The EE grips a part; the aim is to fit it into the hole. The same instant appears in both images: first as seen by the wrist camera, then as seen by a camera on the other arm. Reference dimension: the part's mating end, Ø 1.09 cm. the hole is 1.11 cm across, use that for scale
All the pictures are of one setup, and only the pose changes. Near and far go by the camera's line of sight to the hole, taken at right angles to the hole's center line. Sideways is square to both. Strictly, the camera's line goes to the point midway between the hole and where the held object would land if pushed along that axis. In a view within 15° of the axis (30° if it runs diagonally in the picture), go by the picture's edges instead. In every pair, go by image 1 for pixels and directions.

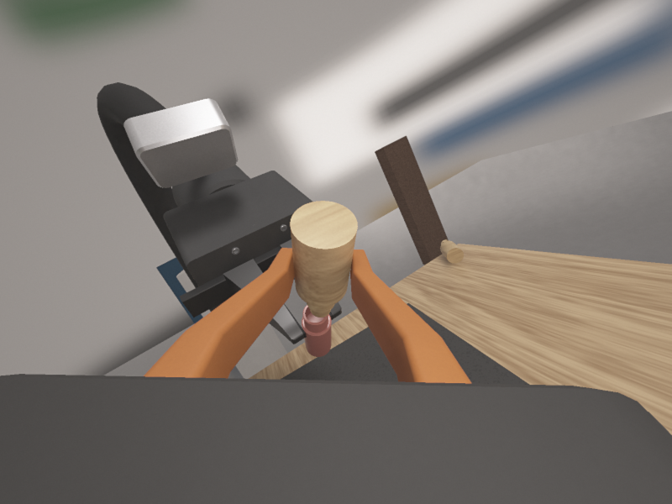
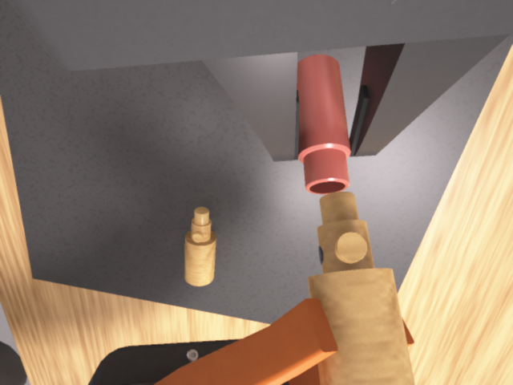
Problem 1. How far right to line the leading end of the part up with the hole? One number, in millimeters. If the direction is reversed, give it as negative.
-2.7
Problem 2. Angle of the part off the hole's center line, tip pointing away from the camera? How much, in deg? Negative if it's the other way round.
-1
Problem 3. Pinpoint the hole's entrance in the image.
[315, 312]
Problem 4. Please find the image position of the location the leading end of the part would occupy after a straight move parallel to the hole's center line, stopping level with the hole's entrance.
[320, 311]
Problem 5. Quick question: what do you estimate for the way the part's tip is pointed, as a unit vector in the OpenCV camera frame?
[-0.06, 0.63, 0.77]

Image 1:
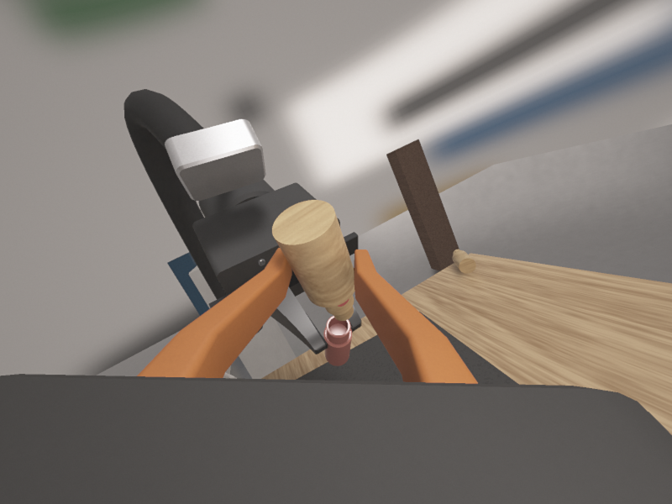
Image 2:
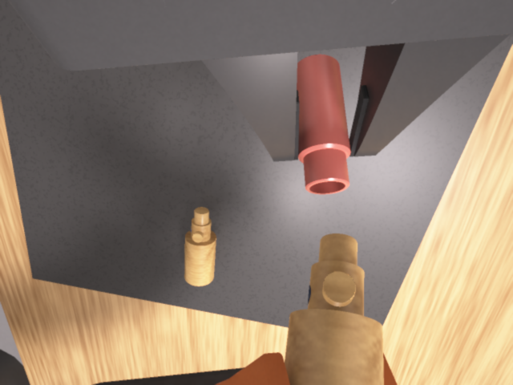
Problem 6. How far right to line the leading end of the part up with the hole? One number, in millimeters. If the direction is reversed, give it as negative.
-2.4
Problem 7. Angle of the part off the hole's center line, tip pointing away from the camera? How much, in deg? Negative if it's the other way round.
-4
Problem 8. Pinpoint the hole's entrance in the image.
[338, 325]
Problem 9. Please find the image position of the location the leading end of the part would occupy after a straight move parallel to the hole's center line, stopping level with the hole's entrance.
[342, 325]
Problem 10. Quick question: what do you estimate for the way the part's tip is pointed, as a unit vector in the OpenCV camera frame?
[0.25, 0.67, 0.70]

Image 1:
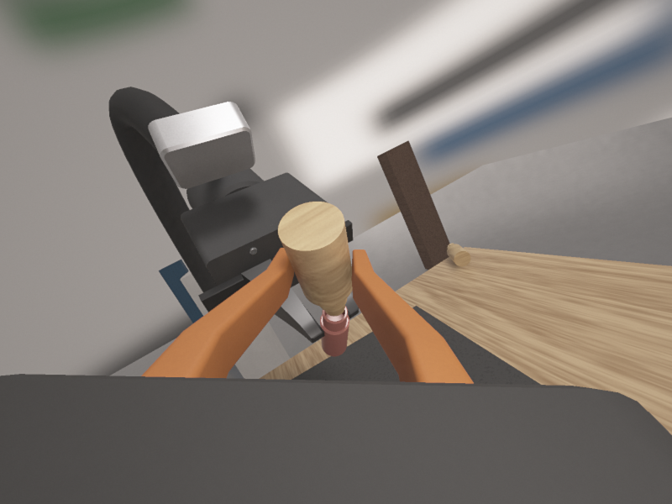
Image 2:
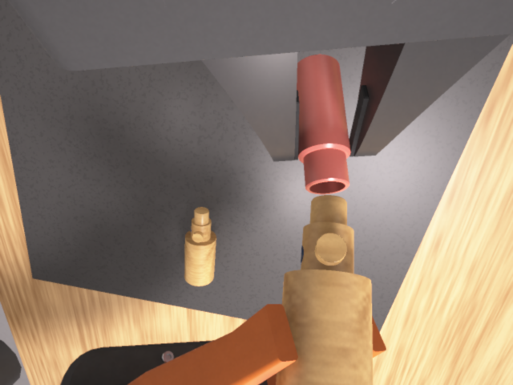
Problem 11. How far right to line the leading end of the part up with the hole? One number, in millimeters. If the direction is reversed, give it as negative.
0.0
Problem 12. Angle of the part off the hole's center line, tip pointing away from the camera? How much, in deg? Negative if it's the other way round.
1
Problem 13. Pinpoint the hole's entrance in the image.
[334, 311]
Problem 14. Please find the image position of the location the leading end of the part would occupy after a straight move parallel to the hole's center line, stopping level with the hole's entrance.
[334, 311]
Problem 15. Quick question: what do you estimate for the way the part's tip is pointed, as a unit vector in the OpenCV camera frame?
[0.13, 0.62, 0.78]

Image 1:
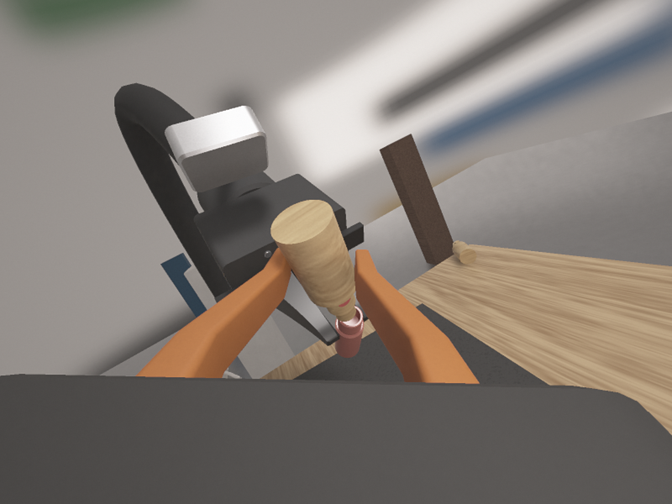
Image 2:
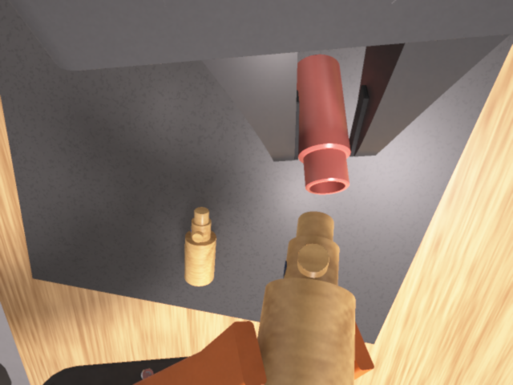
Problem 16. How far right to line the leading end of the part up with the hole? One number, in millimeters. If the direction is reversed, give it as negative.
2.6
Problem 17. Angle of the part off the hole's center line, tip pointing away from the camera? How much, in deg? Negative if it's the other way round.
-5
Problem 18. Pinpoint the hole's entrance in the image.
[350, 315]
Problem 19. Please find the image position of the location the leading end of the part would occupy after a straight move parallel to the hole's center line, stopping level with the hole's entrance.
[345, 321]
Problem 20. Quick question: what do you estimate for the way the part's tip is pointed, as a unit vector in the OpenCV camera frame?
[0.28, 0.68, 0.68]

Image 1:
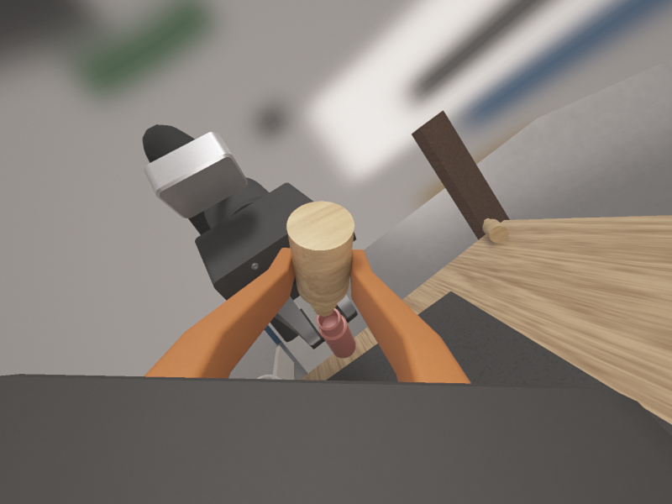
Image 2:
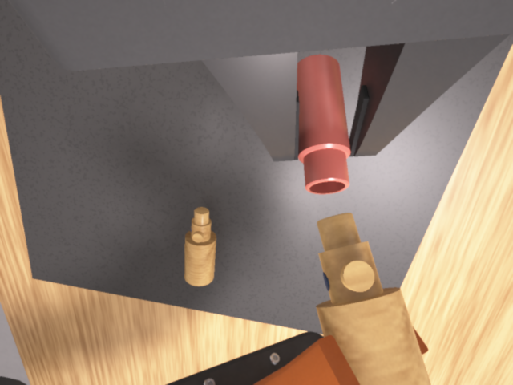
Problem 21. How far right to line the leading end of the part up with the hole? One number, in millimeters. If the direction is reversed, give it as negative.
-0.8
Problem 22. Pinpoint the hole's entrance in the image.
[328, 318]
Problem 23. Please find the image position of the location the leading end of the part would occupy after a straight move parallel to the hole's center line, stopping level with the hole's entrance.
[328, 315]
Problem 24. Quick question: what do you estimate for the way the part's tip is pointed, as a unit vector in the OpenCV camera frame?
[-0.01, 0.62, 0.78]

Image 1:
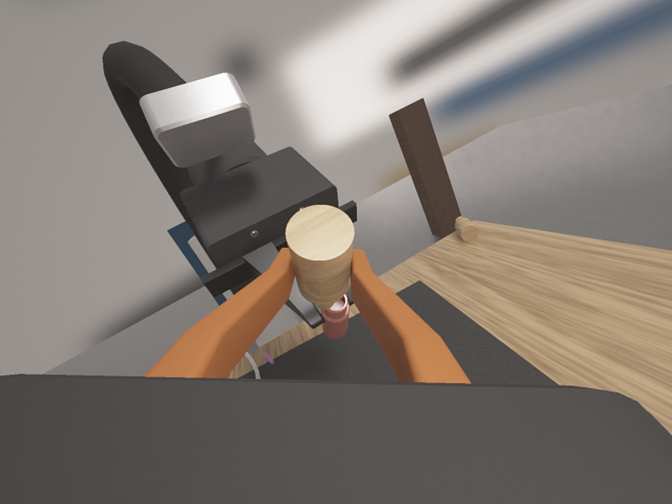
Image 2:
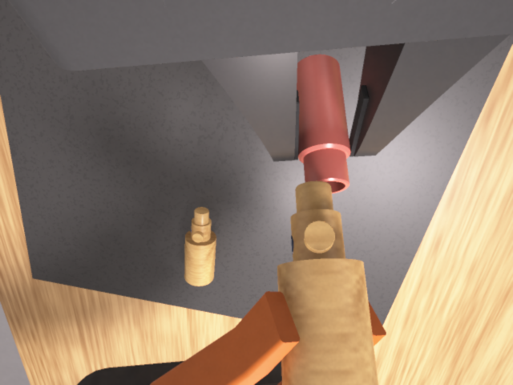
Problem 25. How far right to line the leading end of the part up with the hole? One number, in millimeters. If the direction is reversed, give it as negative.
5.5
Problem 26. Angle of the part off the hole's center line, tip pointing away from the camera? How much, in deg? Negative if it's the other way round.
0
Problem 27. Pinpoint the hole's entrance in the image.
[335, 300]
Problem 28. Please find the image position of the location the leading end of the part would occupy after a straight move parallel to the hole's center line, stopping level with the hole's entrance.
[324, 300]
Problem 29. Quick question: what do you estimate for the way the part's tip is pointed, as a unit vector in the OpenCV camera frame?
[-0.01, 0.53, 0.85]
